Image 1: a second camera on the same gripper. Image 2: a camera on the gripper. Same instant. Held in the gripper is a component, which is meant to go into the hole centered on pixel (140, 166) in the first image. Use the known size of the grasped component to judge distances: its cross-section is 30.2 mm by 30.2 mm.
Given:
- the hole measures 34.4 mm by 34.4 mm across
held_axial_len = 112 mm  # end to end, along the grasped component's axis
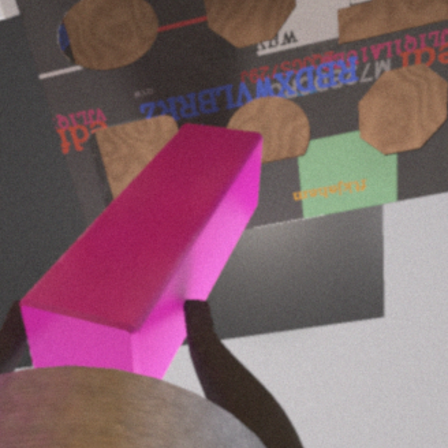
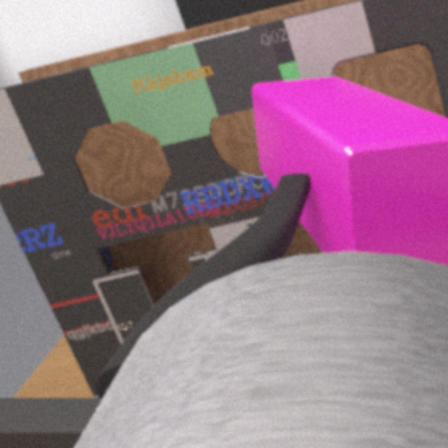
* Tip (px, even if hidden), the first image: [220, 165]
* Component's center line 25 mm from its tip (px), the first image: [199, 196]
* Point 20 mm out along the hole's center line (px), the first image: [137, 186]
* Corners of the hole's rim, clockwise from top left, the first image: [86, 133], [174, 113], [191, 197], [109, 213]
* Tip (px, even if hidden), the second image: [300, 124]
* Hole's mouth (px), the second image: [391, 101]
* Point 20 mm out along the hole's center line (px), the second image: [390, 115]
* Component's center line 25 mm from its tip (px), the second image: [318, 137]
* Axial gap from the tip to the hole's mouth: 11.1 mm
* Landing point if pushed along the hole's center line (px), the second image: [305, 116]
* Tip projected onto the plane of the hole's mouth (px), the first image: [219, 155]
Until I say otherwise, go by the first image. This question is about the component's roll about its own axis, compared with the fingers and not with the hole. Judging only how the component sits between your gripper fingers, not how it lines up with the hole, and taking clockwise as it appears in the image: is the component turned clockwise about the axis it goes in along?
No
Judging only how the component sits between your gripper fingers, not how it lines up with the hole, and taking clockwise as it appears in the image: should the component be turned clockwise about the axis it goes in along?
Yes
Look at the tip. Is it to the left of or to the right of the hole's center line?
Right
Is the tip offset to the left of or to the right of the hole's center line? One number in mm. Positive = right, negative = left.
30.7
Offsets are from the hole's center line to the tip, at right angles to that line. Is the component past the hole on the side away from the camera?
No
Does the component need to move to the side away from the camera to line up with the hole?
Yes
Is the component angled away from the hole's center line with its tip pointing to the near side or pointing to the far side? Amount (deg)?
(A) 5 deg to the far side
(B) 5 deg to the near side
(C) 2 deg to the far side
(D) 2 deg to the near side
B
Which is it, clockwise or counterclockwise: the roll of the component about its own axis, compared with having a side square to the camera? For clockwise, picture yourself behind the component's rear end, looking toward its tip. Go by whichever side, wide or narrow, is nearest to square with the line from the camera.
Counterclockwise
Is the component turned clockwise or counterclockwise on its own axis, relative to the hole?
Clockwise
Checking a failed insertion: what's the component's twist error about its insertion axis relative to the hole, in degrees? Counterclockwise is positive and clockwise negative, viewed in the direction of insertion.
-12°
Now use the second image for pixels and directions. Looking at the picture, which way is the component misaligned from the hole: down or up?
Down
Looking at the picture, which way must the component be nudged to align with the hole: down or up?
Up
